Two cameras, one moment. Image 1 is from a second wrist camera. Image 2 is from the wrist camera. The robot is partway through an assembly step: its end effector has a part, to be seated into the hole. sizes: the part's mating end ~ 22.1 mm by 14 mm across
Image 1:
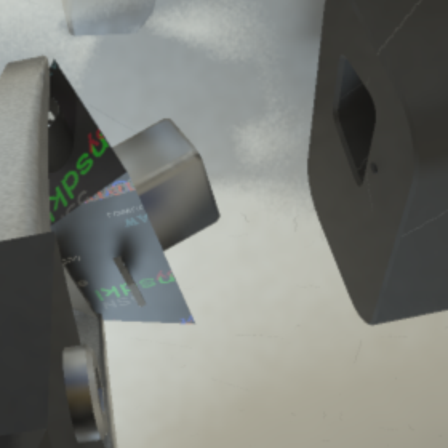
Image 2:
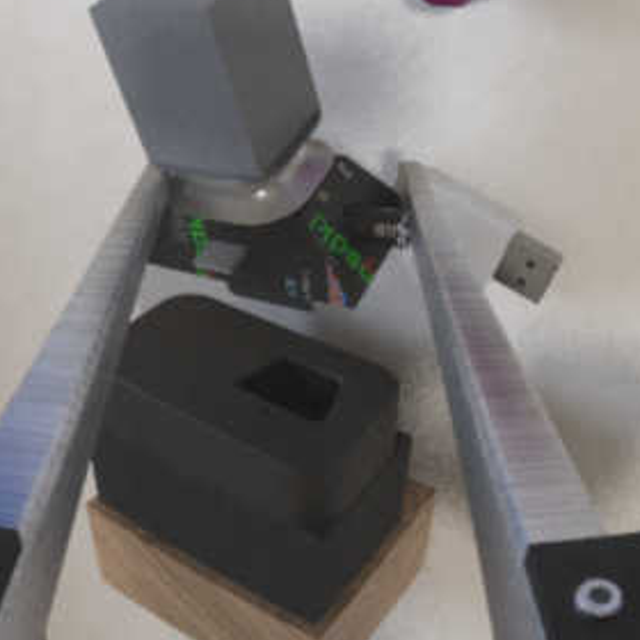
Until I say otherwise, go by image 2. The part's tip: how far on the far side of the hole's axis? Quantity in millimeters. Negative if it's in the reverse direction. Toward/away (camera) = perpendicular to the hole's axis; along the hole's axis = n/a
-0.1

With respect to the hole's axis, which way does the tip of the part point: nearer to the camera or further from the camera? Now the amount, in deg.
further, 9°

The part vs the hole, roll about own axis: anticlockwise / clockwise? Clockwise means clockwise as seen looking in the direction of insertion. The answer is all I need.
anticlockwise

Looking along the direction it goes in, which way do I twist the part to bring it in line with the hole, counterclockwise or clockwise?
Twist it 4° clockwise.

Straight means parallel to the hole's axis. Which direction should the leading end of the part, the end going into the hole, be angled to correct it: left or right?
left
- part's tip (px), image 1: (193, 164)
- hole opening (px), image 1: (351, 118)
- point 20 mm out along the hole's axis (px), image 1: (240, 143)
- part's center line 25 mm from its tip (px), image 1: (73, 231)
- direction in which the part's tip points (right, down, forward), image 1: [0.87, -0.49, -0.02]
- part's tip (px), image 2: (286, 282)
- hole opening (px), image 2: (294, 384)
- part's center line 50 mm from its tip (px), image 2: (216, 82)
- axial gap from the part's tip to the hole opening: 28.9 mm
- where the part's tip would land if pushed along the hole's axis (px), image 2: (285, 385)
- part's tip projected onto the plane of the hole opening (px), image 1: (353, 128)

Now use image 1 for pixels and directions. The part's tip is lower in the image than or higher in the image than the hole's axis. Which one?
lower

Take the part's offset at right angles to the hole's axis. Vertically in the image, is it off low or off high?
Low
